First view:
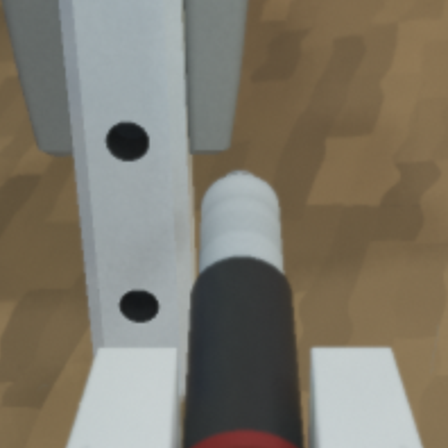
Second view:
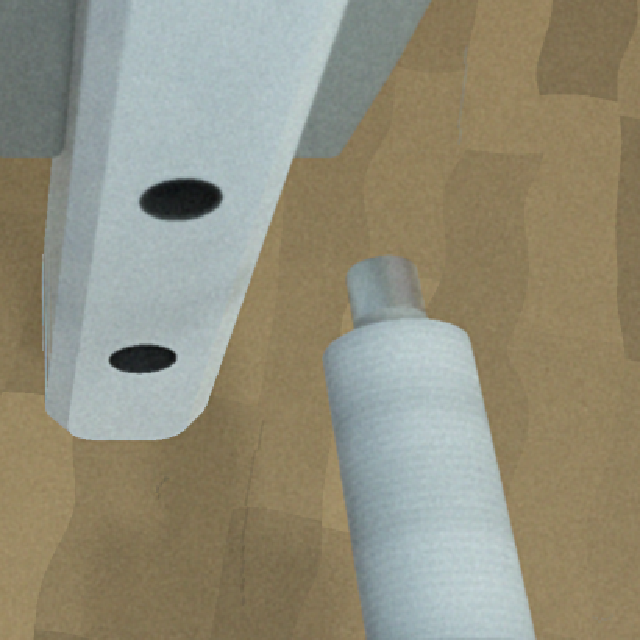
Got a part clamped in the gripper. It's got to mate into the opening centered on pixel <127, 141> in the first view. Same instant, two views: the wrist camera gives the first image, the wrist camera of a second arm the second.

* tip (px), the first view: (239, 186)
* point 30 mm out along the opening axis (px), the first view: (107, 259)
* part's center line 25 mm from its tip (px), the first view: (241, 284)
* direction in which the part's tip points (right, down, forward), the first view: [-0.01, -0.56, 0.83]
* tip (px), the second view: (380, 272)
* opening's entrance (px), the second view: (180, 199)
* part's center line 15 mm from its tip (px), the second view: (417, 466)
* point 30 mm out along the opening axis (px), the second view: (220, 628)
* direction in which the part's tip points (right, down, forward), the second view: [-0.01, -0.83, 0.55]
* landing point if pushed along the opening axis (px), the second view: (374, 237)
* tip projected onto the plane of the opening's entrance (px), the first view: (239, 176)
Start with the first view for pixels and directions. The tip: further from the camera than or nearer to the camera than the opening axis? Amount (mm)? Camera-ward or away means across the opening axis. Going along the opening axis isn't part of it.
3.6 mm further
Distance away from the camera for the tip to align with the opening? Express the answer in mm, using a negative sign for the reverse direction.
-3.6
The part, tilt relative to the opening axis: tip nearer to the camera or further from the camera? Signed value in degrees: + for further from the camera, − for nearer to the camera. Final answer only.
+1
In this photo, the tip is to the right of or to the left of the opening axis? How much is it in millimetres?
15.5 mm right
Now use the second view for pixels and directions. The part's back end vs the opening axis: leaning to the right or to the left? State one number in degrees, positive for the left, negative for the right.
-1
